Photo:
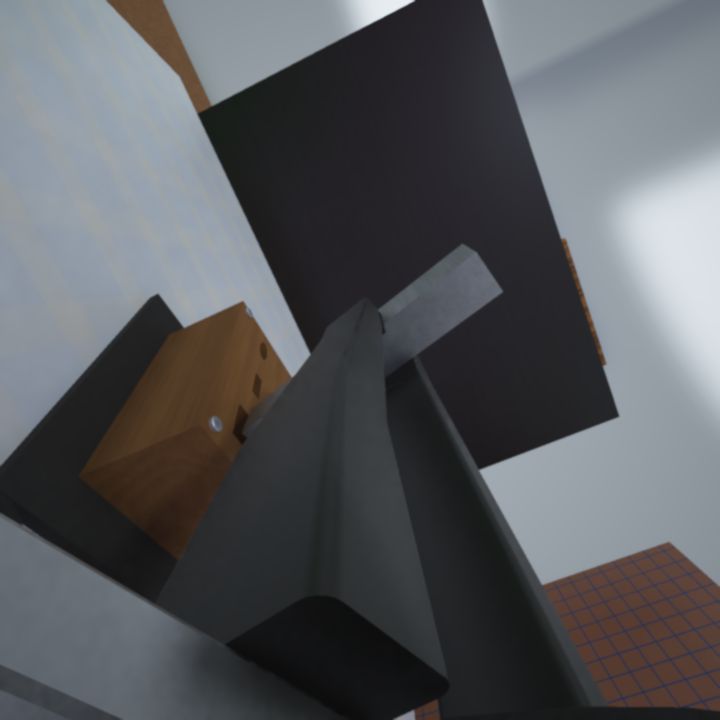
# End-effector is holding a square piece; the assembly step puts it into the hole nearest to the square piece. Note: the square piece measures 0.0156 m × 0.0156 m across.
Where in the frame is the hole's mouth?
[248, 433]

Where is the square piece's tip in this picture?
[261, 433]

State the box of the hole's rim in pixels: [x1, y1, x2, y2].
[232, 403, 262, 464]

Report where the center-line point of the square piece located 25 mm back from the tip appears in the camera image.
[310, 396]

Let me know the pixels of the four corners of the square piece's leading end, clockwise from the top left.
[250, 409], [278, 434], [272, 459], [241, 433]

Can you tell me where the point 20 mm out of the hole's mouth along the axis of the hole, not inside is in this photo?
[294, 414]

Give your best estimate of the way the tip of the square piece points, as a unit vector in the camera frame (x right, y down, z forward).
[-0.77, 0.59, 0.24]

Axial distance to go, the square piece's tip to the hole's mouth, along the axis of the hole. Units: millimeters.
6 mm

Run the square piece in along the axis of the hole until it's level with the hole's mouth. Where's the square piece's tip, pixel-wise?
[247, 439]

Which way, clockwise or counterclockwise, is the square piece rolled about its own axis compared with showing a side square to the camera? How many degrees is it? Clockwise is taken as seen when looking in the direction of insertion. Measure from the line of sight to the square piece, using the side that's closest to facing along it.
21° counterclockwise

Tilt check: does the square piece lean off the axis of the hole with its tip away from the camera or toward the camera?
Away

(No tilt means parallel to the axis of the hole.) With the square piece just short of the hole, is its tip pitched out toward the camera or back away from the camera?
Back away from the camera

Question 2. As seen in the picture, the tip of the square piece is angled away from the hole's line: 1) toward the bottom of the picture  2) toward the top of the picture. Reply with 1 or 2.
1

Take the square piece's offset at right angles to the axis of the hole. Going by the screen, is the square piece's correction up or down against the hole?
The correction is up on the screen.

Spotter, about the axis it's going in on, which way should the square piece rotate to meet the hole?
Counterclockwise

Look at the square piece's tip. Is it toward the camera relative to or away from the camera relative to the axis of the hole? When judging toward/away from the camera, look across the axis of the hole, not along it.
Toward
